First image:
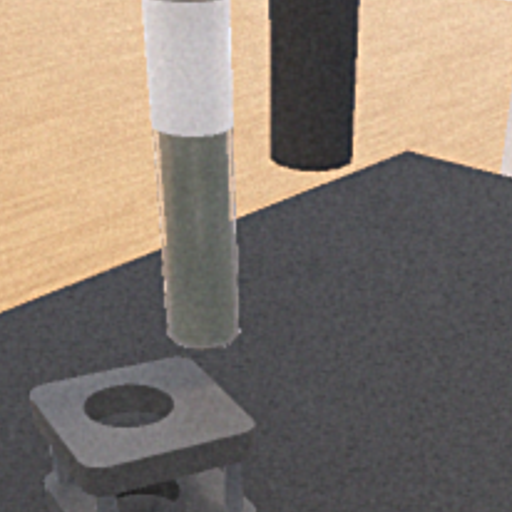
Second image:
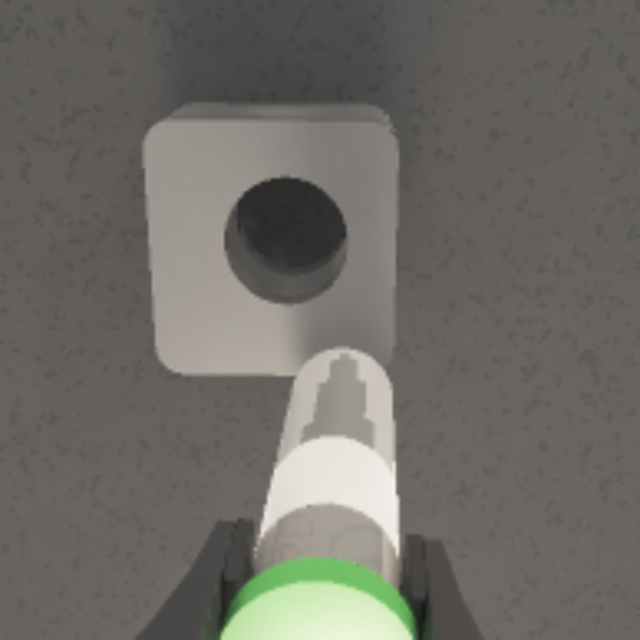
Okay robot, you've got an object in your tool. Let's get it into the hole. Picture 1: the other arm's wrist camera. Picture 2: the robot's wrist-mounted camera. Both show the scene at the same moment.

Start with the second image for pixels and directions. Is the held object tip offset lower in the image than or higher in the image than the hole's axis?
Lower

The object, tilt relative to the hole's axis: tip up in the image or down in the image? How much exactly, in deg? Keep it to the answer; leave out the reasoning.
Down, 1.0°

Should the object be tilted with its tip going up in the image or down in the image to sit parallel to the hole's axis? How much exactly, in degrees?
Up, 1.0°

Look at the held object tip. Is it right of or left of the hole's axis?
Right

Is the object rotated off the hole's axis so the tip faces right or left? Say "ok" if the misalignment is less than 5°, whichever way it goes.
ok

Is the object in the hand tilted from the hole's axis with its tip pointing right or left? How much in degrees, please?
Right, 1.0°
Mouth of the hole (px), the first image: [128, 405]
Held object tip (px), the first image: [203, 335]
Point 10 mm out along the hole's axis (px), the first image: [125, 368]
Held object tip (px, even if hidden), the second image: [342, 396]
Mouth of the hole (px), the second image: [286, 242]
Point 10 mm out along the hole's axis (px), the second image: [283, 253]
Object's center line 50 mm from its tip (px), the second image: [333, 493]
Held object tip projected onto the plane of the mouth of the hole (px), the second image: [342, 382]
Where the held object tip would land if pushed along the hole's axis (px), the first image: [205, 367]

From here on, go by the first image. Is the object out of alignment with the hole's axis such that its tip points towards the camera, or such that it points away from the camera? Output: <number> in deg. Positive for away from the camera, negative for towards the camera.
+1.3
